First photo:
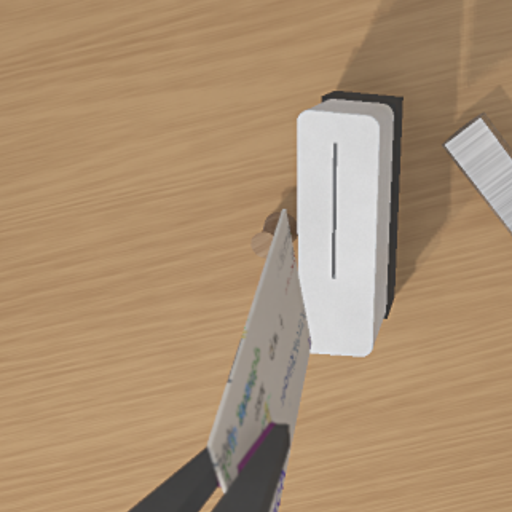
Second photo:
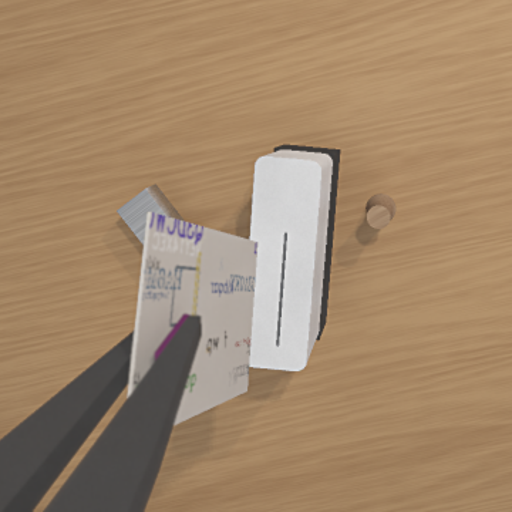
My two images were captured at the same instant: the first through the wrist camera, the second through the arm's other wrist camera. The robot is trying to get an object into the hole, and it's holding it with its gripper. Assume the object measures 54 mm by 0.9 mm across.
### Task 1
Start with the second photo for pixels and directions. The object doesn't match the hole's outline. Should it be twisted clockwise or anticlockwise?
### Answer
clockwise

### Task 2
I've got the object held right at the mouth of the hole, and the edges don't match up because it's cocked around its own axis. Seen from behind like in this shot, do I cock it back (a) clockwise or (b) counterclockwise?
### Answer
a
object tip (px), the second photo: [251, 314]
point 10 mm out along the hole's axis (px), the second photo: [276, 296]
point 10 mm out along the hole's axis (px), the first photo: [328, 220]

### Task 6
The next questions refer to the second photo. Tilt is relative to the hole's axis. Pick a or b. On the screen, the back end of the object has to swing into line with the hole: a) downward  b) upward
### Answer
a

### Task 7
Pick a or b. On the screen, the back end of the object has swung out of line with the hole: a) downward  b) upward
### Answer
b
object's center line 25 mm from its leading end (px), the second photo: [228, 317]
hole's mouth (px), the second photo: [281, 290]
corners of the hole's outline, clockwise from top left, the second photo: [284, 233], [287, 234], [279, 345], [275, 344]
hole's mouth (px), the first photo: [334, 213]
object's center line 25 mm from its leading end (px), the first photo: [285, 334]
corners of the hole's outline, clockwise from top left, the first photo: [333, 144], [337, 145], [335, 277], [331, 276]

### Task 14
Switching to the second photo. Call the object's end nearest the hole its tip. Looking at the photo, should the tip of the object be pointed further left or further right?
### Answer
It should be pointed further left.
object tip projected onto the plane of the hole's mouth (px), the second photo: [282, 274]
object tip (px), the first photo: [298, 280]
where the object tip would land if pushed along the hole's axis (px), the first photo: [334, 231]

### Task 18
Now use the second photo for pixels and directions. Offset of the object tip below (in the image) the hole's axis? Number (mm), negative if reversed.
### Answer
-7.4

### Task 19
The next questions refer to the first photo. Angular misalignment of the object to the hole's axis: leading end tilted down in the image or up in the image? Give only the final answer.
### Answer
up

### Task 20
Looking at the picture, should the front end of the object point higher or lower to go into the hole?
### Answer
lower
